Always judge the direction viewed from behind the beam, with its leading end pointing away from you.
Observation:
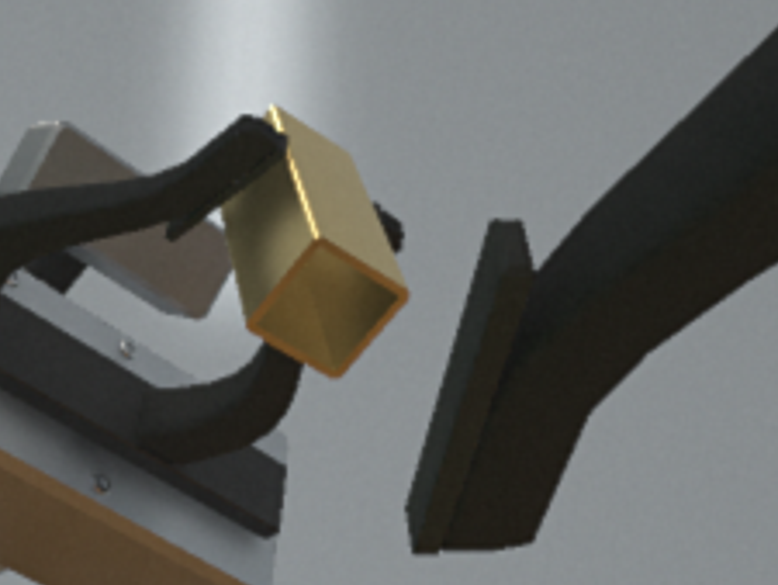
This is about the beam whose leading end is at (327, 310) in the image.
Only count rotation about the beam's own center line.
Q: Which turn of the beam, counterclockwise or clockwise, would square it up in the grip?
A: Counterclockwise
